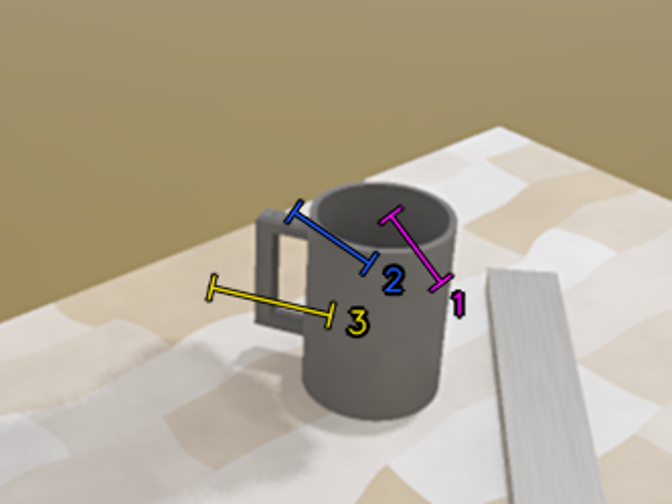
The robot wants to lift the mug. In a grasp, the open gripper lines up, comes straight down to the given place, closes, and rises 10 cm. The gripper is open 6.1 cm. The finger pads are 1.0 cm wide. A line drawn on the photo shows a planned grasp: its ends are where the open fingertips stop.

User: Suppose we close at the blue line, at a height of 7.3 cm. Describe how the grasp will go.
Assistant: It's held firmly, and lifts cleanly.
